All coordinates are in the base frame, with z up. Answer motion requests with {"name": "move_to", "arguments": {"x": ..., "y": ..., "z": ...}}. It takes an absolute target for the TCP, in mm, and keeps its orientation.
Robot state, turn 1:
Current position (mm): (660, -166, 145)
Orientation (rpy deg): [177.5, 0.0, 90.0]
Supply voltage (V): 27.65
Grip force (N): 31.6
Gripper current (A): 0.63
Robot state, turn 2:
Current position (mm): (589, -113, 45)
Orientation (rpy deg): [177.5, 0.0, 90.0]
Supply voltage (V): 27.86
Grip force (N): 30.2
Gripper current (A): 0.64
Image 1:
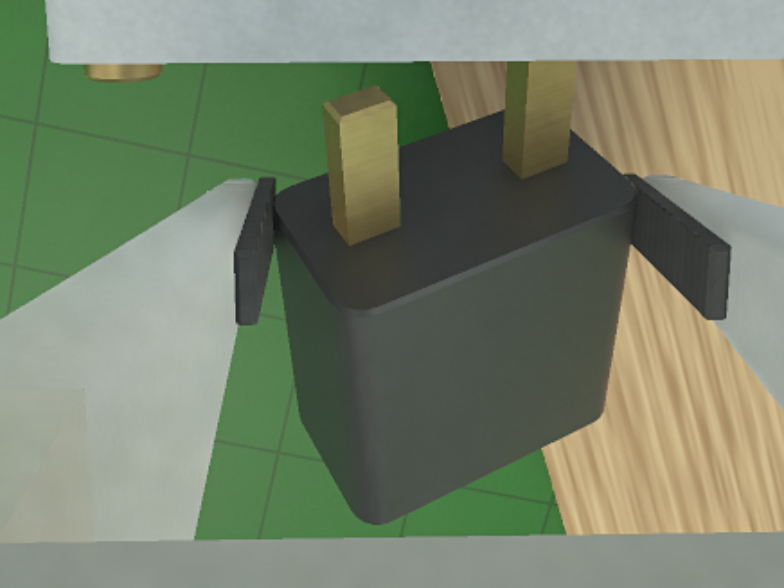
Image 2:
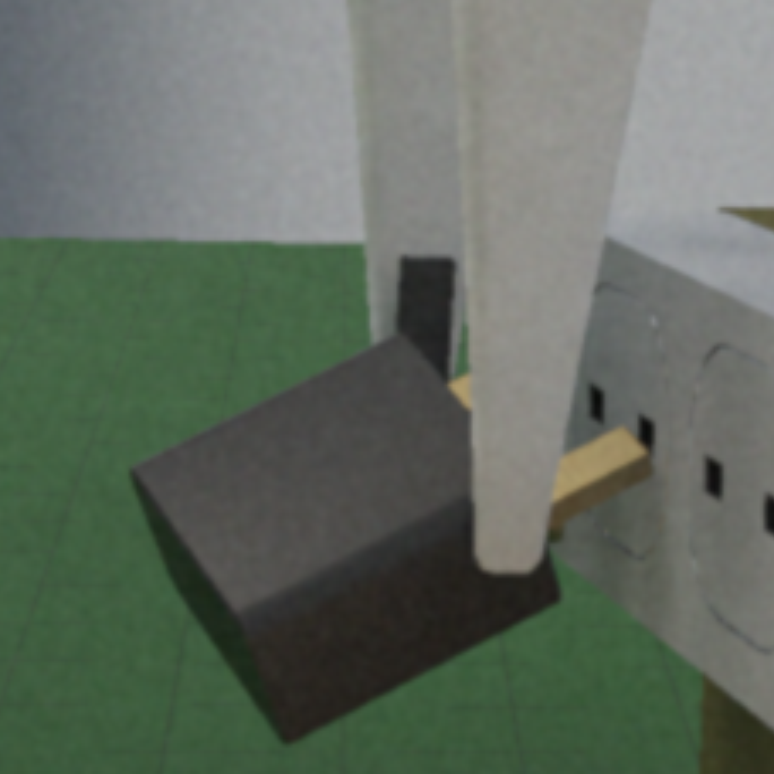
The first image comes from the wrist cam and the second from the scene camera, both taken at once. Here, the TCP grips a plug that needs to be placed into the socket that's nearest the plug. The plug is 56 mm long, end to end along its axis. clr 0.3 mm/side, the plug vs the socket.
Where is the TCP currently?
(589, -113, 45)
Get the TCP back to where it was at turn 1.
{"name": "move_to", "arguments": {"x": 660, "y": -166, "z": 145}}
